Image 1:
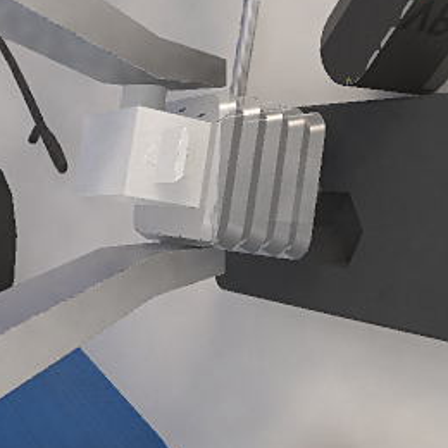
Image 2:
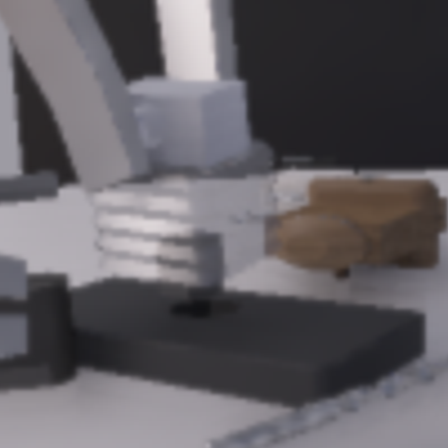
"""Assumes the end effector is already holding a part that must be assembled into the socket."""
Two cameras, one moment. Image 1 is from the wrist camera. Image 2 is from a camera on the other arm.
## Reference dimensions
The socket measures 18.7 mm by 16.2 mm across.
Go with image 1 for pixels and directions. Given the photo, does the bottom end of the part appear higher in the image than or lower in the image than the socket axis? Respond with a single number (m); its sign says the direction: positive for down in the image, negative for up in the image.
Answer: -0.0081

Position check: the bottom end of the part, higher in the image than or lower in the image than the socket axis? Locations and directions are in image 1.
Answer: higher

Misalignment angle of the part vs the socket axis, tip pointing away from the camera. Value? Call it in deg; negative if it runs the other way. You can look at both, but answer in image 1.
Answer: -3

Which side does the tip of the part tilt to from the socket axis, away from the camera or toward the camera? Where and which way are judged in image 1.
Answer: toward

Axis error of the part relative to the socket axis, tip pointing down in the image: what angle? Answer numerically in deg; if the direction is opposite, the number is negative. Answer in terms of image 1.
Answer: 8

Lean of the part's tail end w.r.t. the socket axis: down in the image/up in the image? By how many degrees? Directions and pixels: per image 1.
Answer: up, 8 deg

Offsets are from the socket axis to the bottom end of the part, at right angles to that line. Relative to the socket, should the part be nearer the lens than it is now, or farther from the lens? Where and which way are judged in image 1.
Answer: Nearer

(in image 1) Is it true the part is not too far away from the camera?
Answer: No

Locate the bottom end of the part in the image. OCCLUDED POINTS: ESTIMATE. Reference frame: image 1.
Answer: (300, 191)

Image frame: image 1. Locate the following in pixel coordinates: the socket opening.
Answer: (334, 228)

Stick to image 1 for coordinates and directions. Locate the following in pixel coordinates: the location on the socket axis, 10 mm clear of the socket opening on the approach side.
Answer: (297, 229)

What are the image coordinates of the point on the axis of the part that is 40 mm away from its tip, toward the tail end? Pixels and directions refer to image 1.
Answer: (129, 157)

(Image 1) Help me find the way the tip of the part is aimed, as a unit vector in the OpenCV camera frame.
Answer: [0.82, 0.18, 0.54]

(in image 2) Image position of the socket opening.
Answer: (204, 308)

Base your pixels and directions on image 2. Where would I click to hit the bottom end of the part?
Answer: (193, 287)

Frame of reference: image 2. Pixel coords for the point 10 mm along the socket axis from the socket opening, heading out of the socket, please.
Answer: (202, 265)

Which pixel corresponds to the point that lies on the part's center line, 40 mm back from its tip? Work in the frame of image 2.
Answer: (173, 111)

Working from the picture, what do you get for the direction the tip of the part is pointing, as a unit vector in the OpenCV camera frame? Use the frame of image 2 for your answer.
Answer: [0.13, 0.93, 0.35]

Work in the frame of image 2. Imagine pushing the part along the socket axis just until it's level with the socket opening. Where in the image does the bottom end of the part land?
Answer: (195, 317)

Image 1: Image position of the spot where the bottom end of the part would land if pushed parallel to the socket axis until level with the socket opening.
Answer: (325, 191)

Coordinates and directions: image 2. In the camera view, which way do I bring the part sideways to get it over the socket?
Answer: To the right

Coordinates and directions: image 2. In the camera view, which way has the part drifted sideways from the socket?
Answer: To the left

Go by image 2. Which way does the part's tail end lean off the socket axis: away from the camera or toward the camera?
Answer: toward

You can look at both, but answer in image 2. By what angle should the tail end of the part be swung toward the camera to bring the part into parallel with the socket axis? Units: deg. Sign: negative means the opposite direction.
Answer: -8
